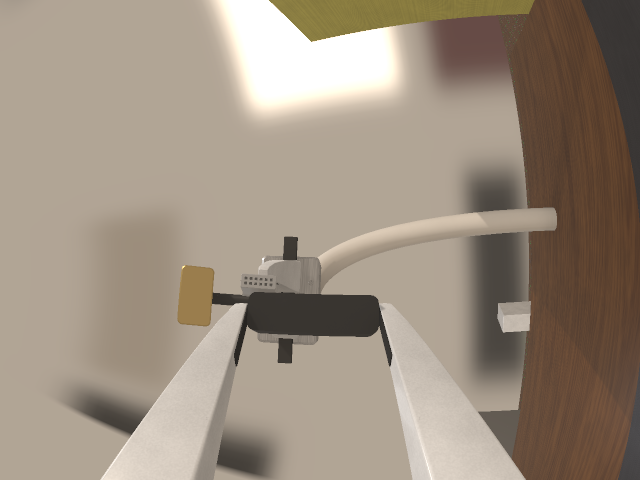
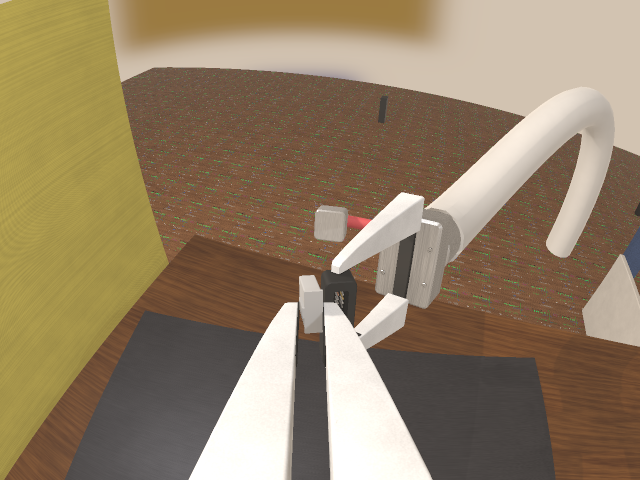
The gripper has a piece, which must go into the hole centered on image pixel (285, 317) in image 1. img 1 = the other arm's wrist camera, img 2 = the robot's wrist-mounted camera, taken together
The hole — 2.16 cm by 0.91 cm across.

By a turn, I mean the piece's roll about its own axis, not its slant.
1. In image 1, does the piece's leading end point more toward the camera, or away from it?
toward
